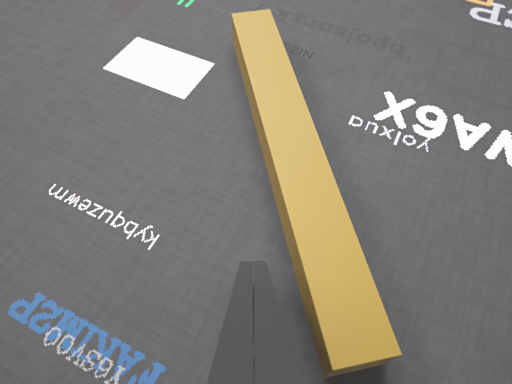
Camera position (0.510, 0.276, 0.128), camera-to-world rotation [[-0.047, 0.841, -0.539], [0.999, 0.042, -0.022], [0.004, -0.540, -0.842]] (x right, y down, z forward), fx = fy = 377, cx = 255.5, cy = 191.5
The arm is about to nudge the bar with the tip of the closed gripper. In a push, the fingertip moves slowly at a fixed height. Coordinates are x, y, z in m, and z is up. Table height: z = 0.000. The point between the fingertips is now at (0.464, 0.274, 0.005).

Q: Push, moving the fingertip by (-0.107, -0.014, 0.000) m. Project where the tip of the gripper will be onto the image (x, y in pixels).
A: (237, 64)

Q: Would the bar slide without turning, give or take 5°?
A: Yes
